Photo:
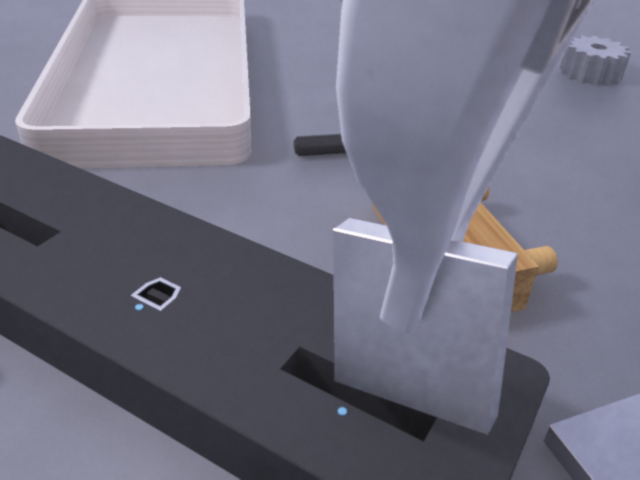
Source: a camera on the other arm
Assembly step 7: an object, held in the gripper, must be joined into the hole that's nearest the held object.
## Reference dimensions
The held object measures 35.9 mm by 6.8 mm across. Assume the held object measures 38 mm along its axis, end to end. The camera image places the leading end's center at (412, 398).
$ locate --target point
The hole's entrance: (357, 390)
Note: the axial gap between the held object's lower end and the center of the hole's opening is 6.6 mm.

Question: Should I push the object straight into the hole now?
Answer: No. Tilt the object's back end 6 degrees right and 12 degrees toward the camera, pivoting on its leading end. Move the object 12.7 mm left and 4.6 mm away from the camera. Then guide it straight in.
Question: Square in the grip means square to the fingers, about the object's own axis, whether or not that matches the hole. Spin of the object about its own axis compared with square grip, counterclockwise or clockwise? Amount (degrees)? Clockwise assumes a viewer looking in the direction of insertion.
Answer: counterclockwise, 2 degrees
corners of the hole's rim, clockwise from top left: (299, 346), (439, 413), (423, 441), (279, 369)
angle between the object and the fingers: 24 degrees
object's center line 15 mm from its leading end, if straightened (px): (422, 351)
